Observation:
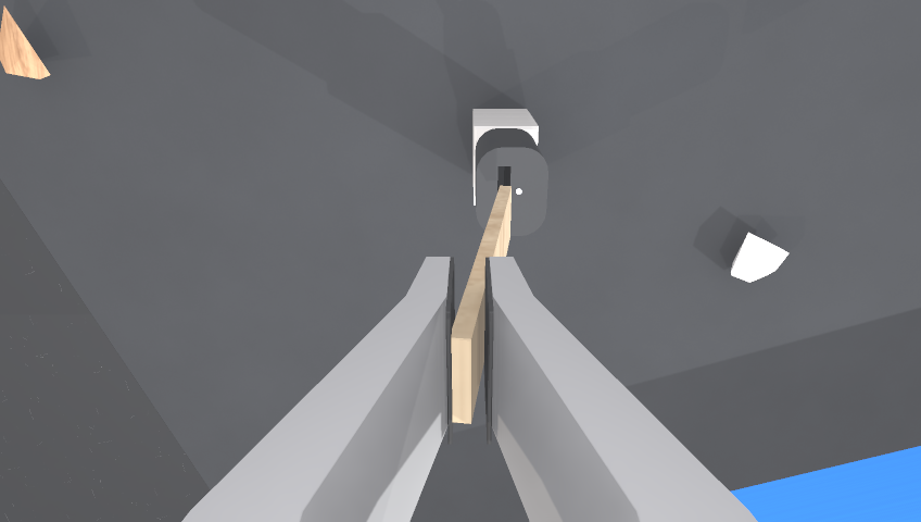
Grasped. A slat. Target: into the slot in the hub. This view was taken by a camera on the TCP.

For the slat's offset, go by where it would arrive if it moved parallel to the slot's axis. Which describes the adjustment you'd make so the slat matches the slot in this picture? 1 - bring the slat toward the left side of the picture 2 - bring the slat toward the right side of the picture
2
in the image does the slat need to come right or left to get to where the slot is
right
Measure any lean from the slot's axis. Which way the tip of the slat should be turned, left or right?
It should be turned to the left.
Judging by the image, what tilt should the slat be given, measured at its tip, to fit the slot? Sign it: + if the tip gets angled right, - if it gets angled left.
-7.9°
